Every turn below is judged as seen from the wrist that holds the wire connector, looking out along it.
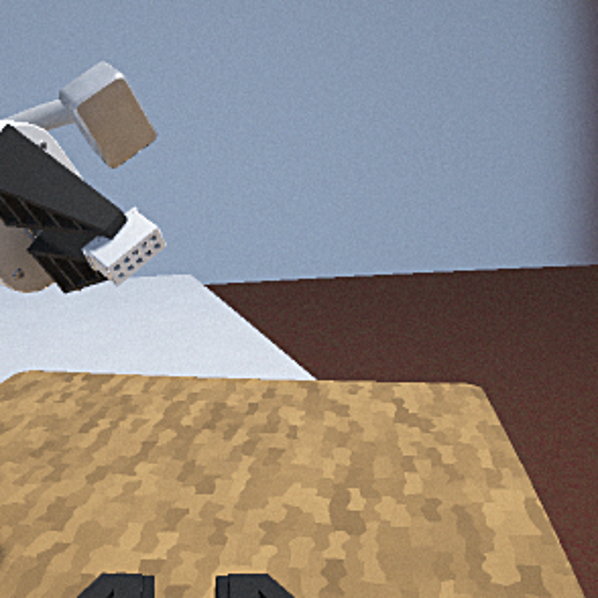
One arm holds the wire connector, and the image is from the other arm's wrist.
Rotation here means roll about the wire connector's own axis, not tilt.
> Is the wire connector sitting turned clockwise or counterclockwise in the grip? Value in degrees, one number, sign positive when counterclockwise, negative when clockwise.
5
